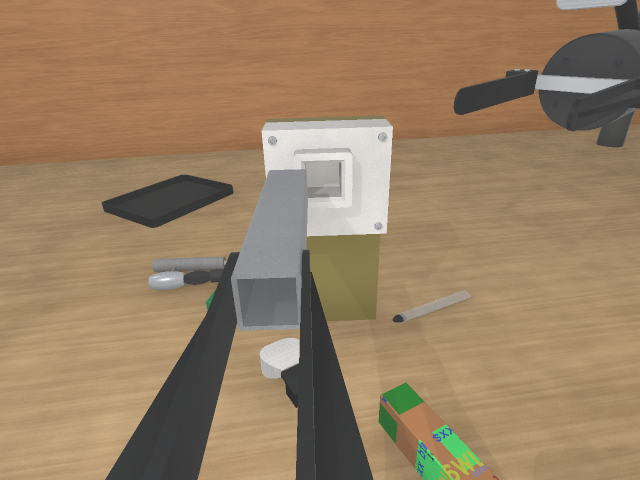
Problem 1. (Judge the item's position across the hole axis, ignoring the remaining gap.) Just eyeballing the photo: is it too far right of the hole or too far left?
It's too far left.
